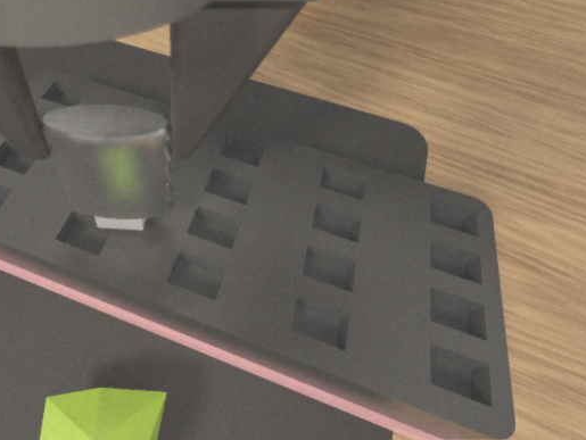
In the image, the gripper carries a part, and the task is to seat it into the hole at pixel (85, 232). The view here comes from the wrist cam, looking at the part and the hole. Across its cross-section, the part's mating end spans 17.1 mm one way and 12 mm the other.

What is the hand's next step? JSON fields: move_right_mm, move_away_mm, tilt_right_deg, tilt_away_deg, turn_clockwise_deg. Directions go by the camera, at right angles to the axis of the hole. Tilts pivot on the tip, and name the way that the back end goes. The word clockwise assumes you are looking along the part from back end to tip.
{"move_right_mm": -15.1, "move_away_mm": -1.6, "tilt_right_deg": 1, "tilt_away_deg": -6, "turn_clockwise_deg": 16}
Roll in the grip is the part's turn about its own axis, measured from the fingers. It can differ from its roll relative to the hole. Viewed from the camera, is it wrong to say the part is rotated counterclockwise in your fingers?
Yes
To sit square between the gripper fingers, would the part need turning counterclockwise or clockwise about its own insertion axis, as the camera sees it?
Counterclockwise
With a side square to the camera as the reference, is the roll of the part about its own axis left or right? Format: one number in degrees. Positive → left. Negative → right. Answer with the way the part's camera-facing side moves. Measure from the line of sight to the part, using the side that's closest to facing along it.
18
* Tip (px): (123, 216)
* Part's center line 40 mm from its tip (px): (108, 139)
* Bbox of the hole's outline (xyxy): [54, 211, 114, 256]
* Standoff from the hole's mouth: 2.0 mm
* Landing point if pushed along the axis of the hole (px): (123, 218)
